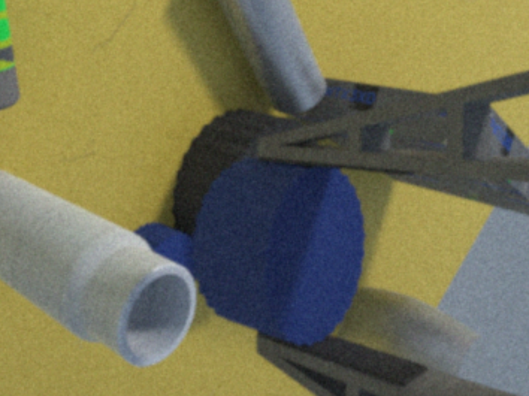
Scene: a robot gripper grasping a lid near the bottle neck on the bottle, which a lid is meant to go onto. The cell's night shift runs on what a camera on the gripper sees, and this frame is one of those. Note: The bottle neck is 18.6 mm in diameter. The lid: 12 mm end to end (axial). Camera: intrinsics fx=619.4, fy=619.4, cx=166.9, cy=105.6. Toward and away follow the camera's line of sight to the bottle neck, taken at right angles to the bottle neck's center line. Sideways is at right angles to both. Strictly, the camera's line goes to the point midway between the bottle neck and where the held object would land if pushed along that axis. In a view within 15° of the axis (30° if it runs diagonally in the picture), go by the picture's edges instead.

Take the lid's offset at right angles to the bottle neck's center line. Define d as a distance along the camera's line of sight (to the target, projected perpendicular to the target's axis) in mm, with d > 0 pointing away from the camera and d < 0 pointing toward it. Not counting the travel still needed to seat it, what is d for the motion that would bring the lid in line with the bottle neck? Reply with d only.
10.9

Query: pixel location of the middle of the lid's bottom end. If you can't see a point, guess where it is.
(248, 238)

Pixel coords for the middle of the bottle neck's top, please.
(160, 315)

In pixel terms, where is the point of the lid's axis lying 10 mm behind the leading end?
(305, 250)

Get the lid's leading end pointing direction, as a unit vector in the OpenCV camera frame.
[-0.69, -0.01, 0.73]

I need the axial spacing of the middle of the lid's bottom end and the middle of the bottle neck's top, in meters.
0.0182

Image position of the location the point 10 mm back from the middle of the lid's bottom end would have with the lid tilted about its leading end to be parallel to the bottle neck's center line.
(304, 260)

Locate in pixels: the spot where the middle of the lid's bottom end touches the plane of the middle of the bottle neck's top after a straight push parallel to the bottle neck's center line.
(166, 205)
